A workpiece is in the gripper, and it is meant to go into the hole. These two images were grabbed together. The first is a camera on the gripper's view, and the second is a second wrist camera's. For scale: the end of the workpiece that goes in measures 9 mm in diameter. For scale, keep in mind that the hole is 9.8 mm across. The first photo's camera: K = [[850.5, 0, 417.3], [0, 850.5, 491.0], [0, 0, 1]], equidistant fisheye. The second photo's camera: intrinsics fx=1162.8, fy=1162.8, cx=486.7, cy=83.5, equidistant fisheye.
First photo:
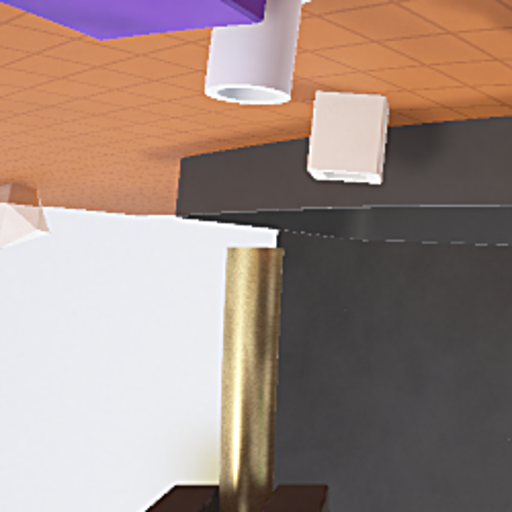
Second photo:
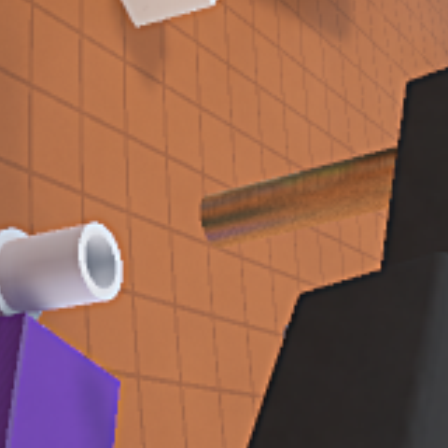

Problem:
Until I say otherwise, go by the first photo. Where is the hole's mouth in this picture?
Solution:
(247, 94)
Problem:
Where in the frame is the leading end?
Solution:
(254, 247)
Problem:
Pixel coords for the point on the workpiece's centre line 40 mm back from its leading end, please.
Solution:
(246, 496)
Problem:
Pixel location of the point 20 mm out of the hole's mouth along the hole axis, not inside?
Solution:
(233, 217)
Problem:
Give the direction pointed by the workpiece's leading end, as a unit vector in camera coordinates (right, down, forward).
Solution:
[0.07, -0.97, -0.24]
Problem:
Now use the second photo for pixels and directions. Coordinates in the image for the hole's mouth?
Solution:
(100, 261)
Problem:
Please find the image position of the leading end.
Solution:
(213, 221)
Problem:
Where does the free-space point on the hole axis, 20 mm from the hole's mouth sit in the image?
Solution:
(199, 242)
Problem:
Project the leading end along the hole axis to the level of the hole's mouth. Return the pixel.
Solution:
(90, 246)
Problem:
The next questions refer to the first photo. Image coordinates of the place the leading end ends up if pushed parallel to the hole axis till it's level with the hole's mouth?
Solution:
(271, 95)
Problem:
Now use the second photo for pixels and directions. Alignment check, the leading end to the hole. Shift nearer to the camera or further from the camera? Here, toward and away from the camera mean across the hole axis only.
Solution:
Further
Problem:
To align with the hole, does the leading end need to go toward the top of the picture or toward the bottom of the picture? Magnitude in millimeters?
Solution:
Down, 3.0 mm
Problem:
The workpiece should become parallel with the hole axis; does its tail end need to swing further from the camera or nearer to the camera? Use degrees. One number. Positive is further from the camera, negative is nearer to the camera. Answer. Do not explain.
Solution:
1
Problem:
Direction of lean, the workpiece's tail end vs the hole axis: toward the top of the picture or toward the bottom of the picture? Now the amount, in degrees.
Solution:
Up, 2 degrees
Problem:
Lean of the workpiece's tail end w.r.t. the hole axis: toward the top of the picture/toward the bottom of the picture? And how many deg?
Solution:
Up, 2 degrees
